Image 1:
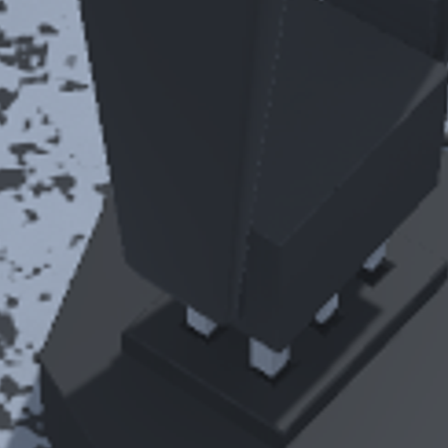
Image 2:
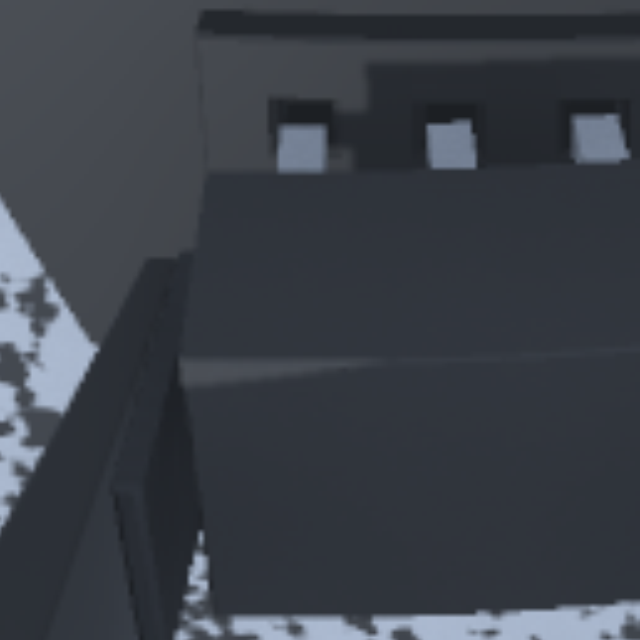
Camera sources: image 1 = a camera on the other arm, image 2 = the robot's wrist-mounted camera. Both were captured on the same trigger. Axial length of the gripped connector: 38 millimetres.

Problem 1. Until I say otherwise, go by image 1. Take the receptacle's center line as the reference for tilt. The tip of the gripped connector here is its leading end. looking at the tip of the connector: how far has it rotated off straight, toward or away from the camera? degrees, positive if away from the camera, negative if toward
+4°
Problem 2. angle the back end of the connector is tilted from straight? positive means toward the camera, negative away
+4°
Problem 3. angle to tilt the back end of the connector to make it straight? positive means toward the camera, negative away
-4°
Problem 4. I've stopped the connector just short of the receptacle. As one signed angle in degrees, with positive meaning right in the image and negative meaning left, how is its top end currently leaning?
-2°
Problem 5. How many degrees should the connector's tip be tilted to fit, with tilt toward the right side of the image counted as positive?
-2°
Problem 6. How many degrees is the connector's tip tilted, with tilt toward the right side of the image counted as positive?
2°
